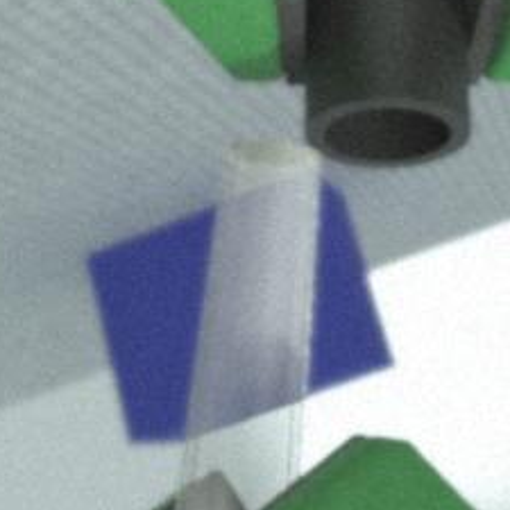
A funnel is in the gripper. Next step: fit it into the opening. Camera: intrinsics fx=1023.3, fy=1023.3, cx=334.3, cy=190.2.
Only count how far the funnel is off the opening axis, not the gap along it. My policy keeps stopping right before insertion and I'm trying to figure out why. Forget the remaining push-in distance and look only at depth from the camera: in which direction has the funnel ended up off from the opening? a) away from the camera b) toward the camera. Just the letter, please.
b

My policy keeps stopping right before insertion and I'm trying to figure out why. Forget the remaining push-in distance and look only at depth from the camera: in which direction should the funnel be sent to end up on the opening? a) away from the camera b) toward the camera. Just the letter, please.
a

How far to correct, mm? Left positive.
-9.4 mm

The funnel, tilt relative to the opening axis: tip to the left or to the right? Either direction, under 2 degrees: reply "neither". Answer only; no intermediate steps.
Right

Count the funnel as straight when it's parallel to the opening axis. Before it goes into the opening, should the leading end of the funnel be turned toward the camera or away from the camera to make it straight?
away

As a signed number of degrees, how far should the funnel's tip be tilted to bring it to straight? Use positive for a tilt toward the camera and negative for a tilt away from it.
-13.8°
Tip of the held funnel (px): (273, 149)
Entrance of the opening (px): (387, 136)
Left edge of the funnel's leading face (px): (227, 145)
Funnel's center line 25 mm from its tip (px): (240, 472)
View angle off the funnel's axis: 80.4 degrees
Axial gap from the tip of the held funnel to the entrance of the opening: 3.7 mm
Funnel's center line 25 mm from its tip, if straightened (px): (266, 475)
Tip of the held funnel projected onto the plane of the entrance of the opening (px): (274, 107)
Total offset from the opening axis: 10.9 mm
